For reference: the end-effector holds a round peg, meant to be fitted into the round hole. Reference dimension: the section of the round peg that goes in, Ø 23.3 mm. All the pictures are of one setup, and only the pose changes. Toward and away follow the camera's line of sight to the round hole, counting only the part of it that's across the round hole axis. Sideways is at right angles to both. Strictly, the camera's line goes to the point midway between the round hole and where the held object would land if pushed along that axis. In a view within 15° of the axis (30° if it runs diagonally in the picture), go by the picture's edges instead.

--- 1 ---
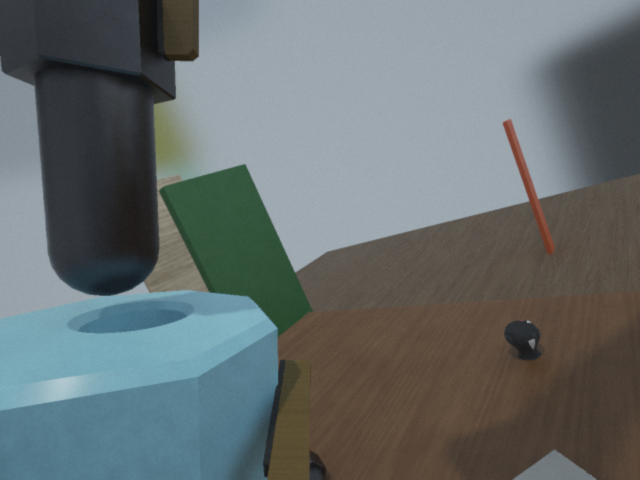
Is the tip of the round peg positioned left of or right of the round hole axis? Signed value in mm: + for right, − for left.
-5.3
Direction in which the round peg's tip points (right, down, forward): [-0.01, 0.99, 0.11]

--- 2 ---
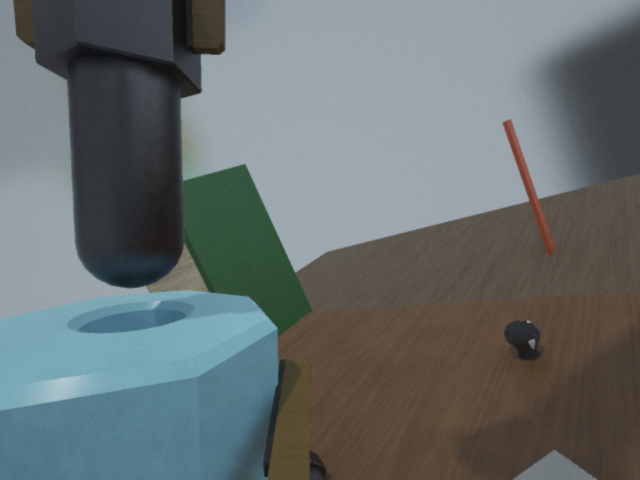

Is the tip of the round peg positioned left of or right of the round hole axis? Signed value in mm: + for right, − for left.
0.0
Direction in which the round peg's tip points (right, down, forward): [0.00, 1.00, 0.06]

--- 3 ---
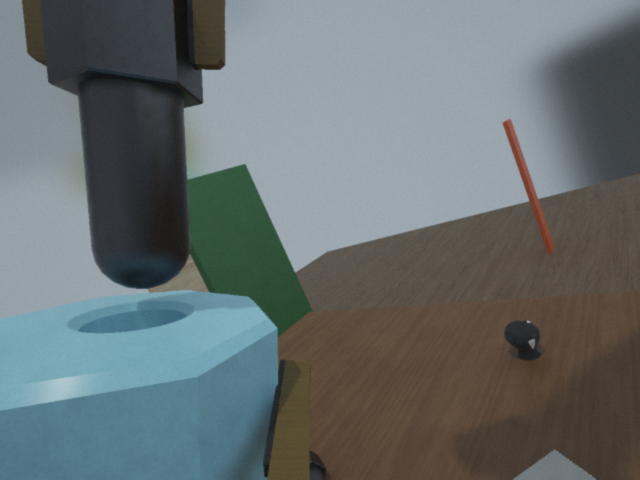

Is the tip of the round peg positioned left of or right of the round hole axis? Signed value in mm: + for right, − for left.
+2.7
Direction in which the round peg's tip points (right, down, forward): [0.00, 0.99, 0.12]

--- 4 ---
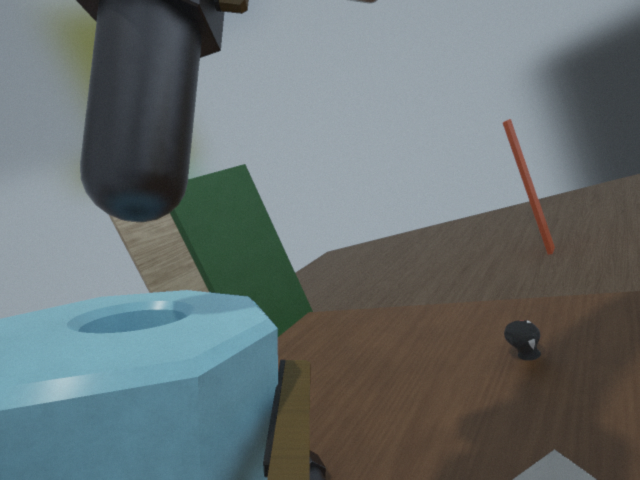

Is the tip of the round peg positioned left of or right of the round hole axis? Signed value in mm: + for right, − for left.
0.0
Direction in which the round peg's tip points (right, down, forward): [-0.07, 1.00, -0.06]

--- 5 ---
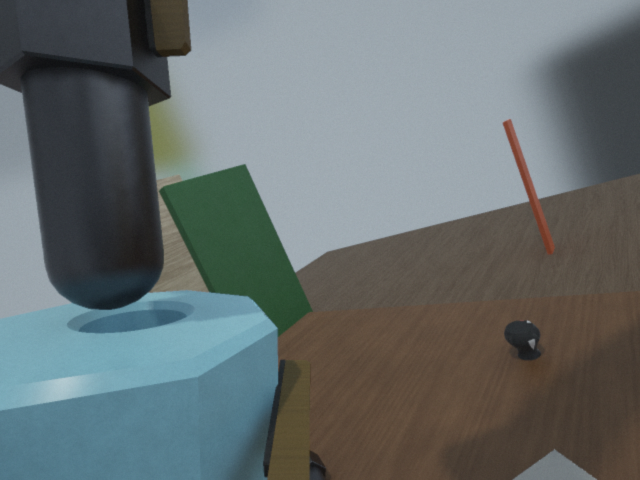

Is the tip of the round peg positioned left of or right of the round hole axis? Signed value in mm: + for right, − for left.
-4.3
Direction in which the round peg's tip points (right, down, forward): [0.07, 0.99, 0.07]

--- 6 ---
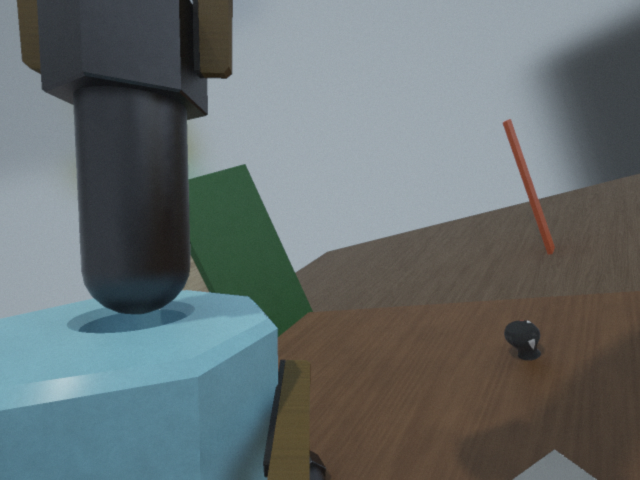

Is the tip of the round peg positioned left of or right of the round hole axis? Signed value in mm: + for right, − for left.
+1.1
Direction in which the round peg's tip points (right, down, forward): [0.00, 1.00, 0.06]

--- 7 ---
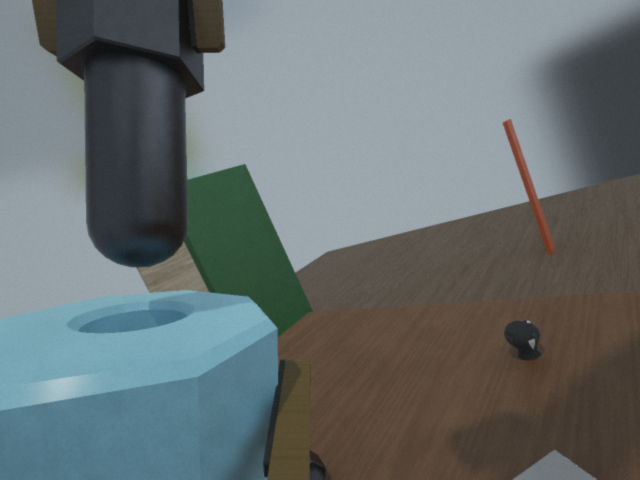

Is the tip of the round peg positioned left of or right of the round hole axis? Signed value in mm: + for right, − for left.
+1.5
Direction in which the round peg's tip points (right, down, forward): [0.04, 1.00, -0.03]

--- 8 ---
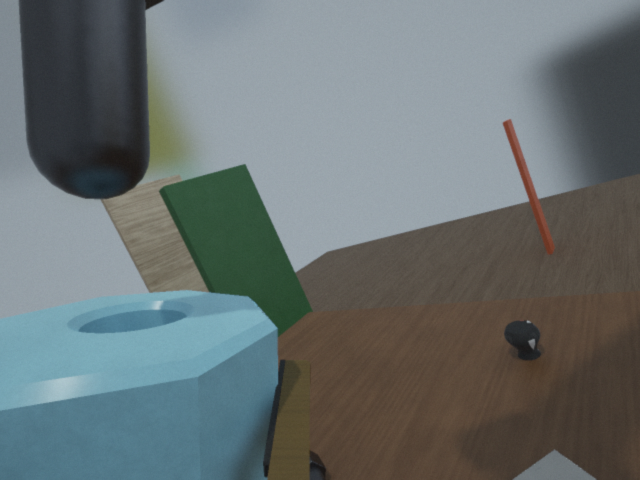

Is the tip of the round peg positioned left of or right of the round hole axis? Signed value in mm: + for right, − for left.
-7.4
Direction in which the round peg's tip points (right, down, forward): [0.00, 1.00, 0.06]
